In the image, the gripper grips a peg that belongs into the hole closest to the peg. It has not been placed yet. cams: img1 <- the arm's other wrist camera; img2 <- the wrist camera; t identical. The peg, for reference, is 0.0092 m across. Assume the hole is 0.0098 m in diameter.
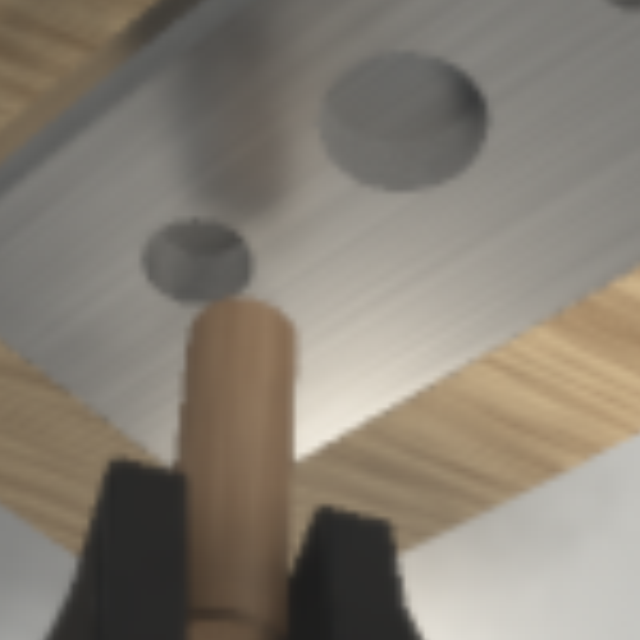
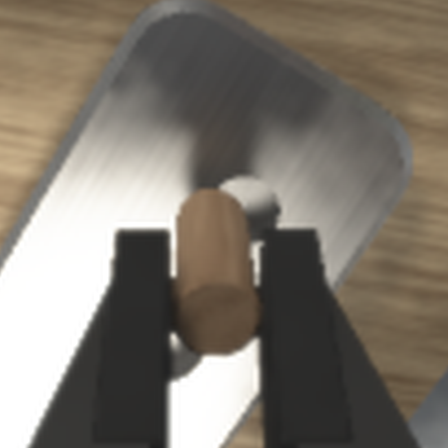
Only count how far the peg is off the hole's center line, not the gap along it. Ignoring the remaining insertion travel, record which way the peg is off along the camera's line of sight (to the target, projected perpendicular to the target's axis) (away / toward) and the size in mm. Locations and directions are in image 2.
Toward, 1 mm
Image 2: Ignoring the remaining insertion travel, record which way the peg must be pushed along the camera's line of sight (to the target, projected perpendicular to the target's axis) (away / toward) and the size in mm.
Away, 1 mm
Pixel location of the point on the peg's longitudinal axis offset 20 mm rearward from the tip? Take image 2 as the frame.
[214, 274]
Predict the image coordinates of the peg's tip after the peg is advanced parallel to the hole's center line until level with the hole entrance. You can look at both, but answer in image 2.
[210, 206]
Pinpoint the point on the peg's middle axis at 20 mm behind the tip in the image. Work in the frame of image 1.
[230, 513]
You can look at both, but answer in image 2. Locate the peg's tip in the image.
[211, 221]
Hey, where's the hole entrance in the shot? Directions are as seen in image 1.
[197, 263]
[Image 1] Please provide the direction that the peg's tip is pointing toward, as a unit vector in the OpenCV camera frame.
[0.07, -0.76, 0.65]
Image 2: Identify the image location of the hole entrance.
[244, 211]
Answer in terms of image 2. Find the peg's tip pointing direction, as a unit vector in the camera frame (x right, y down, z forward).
[0.00, -0.32, 0.95]
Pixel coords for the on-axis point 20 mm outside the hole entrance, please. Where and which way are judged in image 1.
[179, 428]
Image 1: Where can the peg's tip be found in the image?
[243, 333]
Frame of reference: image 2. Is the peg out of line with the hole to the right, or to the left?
left
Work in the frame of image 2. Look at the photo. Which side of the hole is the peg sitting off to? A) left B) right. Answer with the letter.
A
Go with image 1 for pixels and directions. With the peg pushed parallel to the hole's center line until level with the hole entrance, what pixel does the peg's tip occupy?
[246, 282]
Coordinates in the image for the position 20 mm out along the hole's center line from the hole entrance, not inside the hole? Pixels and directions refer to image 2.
[252, 260]
